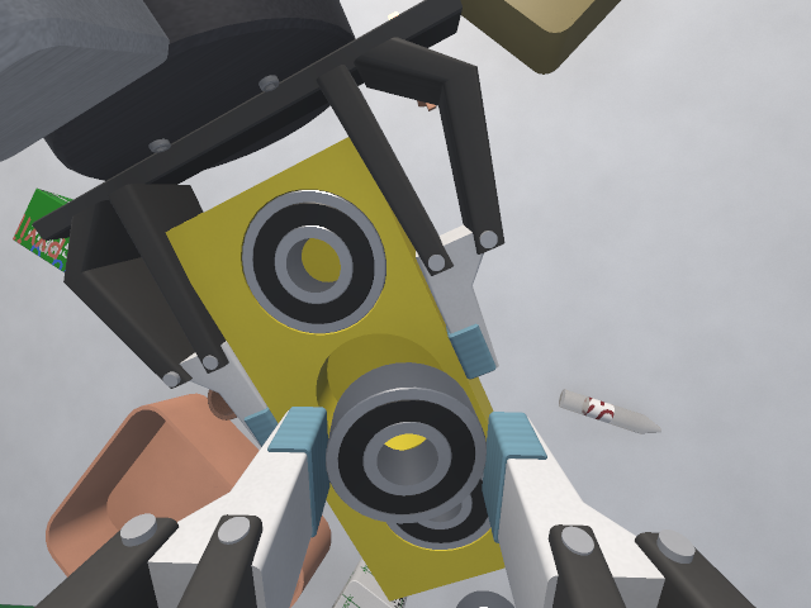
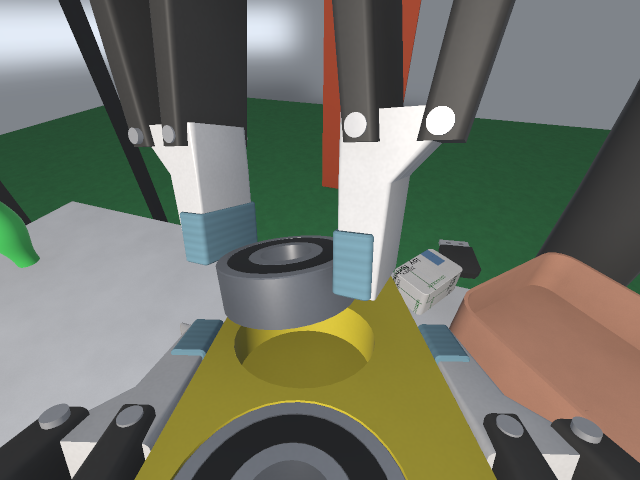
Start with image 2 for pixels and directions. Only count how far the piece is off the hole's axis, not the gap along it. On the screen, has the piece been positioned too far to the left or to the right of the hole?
It has been positioned too far to the left.
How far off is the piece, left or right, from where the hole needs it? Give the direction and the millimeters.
4.3 mm left
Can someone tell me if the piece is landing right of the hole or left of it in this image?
It's landing left of it.
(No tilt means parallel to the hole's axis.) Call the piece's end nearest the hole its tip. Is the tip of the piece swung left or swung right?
It's swung right.
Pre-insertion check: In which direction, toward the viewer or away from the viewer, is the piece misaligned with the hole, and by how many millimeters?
Away from the viewer, 7.4 mm
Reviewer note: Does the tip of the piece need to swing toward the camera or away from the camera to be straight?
The tip needs to swing 4° away from the camera.
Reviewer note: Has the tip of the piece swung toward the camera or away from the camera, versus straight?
The tip has swung 4° toward the camera.
